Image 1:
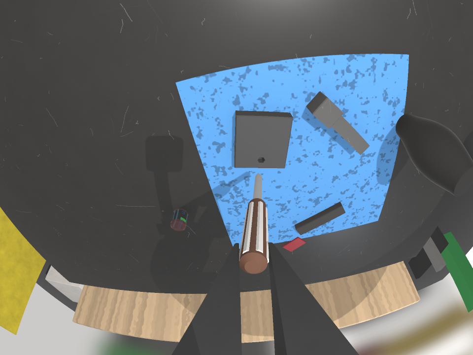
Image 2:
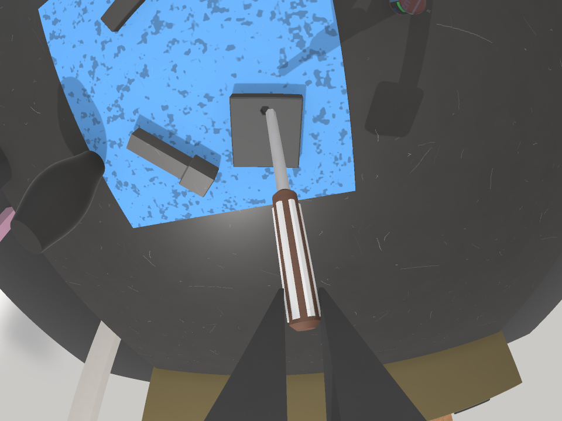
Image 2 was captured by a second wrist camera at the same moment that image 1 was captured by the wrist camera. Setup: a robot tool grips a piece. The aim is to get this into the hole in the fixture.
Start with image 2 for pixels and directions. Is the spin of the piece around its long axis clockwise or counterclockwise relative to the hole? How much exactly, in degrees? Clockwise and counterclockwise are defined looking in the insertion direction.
Hard to tell from this view: probably between 11 deg clockwise and 17 deg counterclockwise. I'd look again from closer, or from another side.

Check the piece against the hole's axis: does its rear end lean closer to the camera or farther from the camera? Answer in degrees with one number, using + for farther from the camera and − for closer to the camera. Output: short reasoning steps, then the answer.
If it were straight, the piece would be seen about 17° from end-on
It's seen about 37° from end-on
Its rear end leans 37 - 17 = 20° farther from the camera, so its tip points closer to the camera
Answer: 20

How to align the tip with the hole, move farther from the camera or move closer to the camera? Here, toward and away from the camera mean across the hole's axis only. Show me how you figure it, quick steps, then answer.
Image 2: tip at [270, 112], hole at [265, 110]
Image 1: tip at [258, 176], hole at [261, 160]
Let g be the gap along the axis, d the offset away from image 2's camera, and s the offset to the right in image 2
s ≈ 4.4 mm
In image 2 it looks 0.3 mm out along the axis: 0.28 g + 0.96 d - 0.03 s = 0.3
In image 1 it looks 17.9 mm out along the axis: 0.56 g - 0.77 d - 0.32 s = 17.9
Solving: g = 25.1 mm, d = -6.9 mm
Answer: Farther
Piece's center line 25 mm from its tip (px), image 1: [258, 183]
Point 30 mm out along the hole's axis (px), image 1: [264, 174]
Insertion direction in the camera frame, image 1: [-0.02, -0.60, 0.80]
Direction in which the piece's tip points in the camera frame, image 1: [0.10, -0.29, 0.95]
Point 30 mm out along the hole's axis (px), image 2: [263, 121]
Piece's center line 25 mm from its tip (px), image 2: [273, 132]
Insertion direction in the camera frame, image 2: [0.00, -0.60, 0.80]
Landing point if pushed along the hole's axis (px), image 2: [271, 104]
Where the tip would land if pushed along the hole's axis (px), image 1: [256, 164]

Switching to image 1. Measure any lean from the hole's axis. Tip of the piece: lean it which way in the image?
Left

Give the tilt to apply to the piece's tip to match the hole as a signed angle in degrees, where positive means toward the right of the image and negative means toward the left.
-3°
